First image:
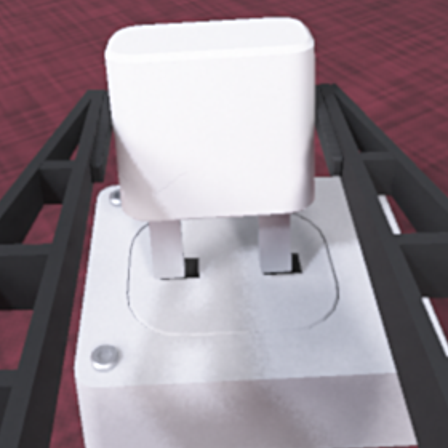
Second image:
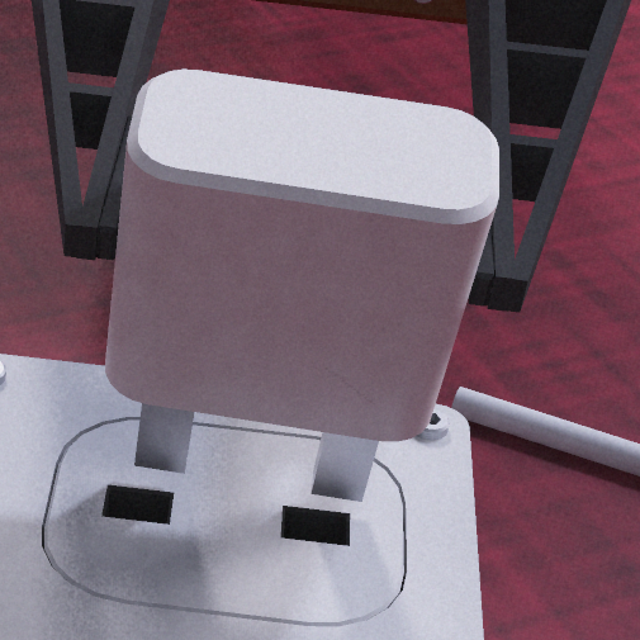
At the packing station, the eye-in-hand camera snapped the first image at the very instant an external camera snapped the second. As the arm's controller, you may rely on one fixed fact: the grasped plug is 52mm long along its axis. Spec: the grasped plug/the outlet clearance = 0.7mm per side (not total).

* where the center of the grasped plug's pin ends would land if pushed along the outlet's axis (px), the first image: [222, 281]
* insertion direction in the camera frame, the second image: [-0.05, 0.76, 0.65]
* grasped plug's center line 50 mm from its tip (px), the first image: [209, 44]
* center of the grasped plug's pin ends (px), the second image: [248, 474]
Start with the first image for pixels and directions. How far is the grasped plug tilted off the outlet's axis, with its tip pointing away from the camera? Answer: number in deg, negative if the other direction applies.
-8.2
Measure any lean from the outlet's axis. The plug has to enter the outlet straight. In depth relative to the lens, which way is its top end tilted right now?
Away from the lens
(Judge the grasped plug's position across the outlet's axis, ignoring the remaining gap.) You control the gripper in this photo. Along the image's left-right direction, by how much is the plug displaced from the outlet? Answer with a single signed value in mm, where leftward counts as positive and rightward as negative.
+1.8 mm
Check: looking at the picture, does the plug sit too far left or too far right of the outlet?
Too far left
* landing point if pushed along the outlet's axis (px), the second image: [246, 494]
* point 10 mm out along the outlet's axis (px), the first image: [230, 230]
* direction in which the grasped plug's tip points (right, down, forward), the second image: [-0.07, 0.65, 0.75]
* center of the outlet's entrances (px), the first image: [230, 266]
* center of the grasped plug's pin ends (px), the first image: [222, 270]
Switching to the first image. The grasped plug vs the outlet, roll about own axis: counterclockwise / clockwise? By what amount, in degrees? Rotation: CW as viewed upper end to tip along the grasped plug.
clockwise, 1.2°
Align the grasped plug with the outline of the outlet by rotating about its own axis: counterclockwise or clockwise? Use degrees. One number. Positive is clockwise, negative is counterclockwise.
-1.2
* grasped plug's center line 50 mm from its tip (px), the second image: [313, 151]
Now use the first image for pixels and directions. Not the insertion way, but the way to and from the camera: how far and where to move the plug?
4.5 mm farther from the camera
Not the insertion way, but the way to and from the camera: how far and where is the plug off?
4.5 mm too close to the camera
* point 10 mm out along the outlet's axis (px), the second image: [235, 452]
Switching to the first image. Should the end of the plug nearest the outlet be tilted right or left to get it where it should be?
left
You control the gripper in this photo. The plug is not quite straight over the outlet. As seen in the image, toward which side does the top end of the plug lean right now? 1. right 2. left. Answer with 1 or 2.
2
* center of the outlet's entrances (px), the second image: [226, 514]
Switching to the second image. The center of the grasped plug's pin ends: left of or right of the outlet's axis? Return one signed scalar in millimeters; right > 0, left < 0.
+2.0
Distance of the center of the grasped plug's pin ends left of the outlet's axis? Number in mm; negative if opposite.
-2.0
